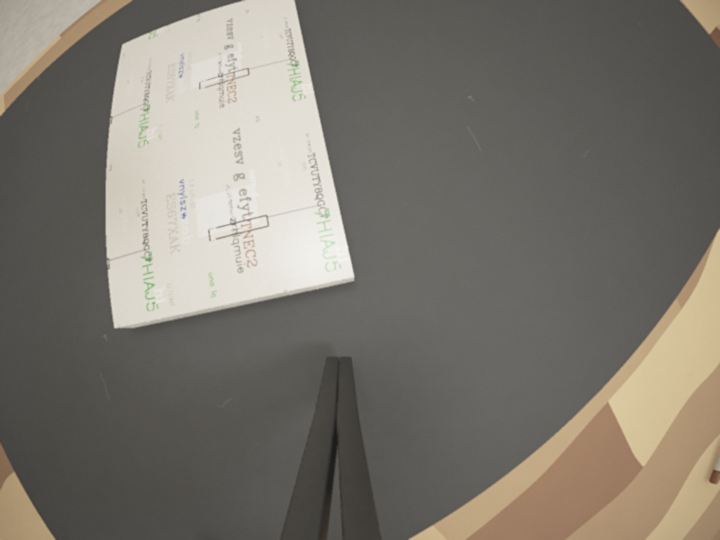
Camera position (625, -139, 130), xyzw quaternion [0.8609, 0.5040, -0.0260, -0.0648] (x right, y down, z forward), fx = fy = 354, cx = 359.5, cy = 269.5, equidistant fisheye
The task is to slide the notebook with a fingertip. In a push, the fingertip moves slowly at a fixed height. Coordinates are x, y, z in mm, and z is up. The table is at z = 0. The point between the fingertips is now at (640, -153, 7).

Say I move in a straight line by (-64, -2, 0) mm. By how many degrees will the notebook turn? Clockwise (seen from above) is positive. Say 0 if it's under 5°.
0

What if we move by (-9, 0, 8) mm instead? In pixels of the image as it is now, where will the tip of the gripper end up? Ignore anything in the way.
(324, 354)

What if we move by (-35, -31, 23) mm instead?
(192, 330)
